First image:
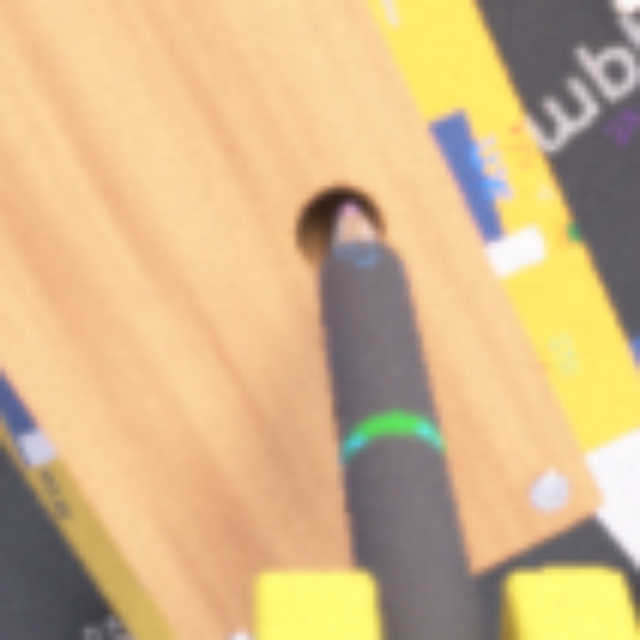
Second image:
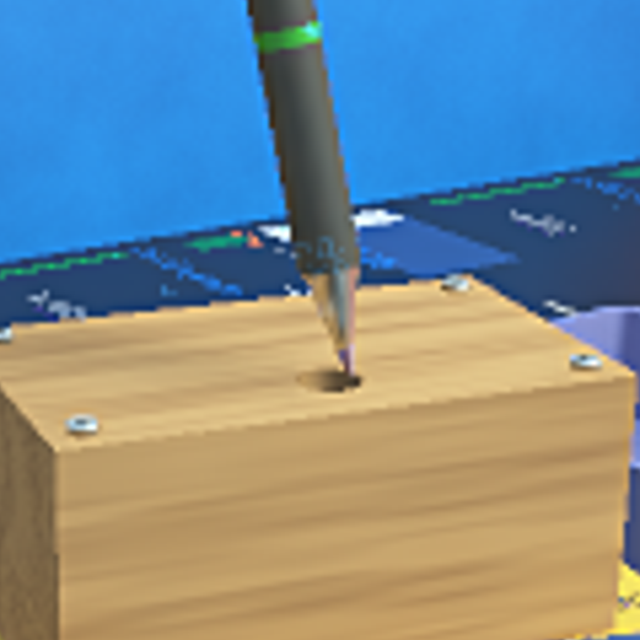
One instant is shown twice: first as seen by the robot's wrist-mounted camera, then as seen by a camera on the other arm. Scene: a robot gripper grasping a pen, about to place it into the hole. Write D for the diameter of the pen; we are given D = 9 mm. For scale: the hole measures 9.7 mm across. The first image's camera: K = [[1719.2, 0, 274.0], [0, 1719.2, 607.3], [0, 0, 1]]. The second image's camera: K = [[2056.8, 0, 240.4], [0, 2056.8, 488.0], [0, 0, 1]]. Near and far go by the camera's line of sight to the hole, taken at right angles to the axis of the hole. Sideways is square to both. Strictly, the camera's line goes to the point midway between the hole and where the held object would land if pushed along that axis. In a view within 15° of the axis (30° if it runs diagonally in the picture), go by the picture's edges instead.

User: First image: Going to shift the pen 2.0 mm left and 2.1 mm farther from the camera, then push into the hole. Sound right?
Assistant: Not yet. Swing the pen's rear end 9 degrees right and 9 degrees closer to the camera, pivoting on its leading end. Then make that move, and slide it straight in.
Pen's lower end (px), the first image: (349, 207)
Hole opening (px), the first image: (339, 230)
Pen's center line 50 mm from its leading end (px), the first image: (397, 486)
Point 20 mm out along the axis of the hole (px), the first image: (368, 286)
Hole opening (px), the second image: (328, 380)
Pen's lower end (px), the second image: (349, 372)
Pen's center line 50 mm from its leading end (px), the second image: (283, 15)
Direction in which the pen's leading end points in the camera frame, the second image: [0.19, 0.93, 0.30]
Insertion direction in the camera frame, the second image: [-0.01, 0.92, 0.38]
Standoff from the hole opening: 1.6 mm
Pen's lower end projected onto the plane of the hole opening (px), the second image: (348, 382)
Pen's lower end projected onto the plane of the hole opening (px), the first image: (347, 204)

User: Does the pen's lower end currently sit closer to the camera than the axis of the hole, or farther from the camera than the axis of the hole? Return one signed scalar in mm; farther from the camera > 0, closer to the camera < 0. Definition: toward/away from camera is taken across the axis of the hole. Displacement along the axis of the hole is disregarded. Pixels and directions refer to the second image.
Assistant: -0.9
